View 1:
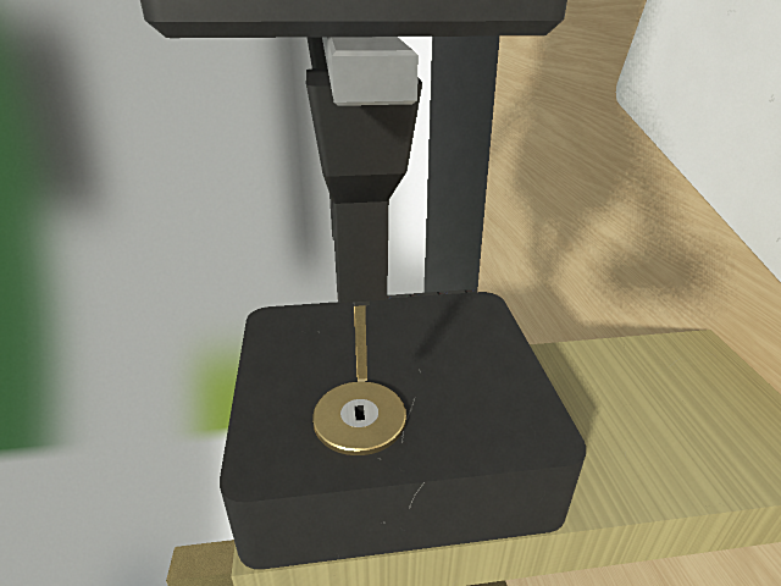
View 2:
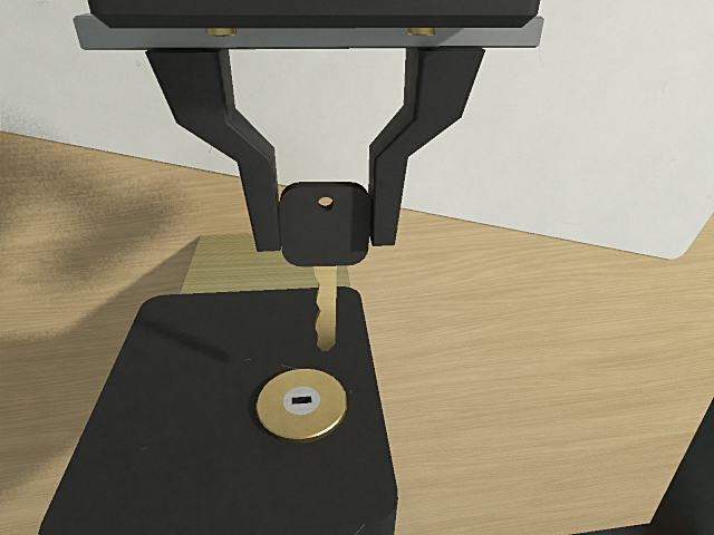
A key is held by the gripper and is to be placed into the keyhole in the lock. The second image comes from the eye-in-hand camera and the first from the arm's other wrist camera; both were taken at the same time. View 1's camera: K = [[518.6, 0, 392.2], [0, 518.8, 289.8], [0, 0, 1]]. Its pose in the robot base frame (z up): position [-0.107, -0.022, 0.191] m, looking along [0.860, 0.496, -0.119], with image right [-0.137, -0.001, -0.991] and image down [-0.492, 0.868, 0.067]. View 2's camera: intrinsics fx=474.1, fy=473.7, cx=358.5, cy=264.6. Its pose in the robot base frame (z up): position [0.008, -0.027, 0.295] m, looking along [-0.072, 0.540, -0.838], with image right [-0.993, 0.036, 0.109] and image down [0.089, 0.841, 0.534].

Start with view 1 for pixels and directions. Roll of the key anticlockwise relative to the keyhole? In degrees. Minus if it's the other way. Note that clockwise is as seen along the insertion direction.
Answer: 0

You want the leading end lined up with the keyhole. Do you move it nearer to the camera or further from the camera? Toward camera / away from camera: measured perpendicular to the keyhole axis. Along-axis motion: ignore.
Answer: further

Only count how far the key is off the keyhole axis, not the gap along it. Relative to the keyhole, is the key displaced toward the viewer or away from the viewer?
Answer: Toward the viewer

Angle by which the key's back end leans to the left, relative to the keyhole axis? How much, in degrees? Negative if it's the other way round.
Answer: 0

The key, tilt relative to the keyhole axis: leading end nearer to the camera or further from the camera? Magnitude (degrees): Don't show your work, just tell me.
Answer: further, 1°

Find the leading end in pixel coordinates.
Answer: [362, 379]

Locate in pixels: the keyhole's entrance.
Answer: [359, 412]

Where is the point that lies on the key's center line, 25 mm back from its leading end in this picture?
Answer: [359, 308]

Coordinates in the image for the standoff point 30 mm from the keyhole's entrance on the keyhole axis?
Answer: [356, 339]

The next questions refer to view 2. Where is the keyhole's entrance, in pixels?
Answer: [301, 400]

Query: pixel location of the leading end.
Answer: [324, 348]

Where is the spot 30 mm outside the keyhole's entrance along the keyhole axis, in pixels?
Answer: [297, 330]

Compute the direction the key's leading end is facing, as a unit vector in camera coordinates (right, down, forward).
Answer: [-0.04, 0.84, 0.54]

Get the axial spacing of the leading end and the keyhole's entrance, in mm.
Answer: 21.9 mm

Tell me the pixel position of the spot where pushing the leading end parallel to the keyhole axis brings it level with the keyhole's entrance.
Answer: [326, 397]

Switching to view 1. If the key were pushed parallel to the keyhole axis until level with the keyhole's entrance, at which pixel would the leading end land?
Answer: [363, 432]
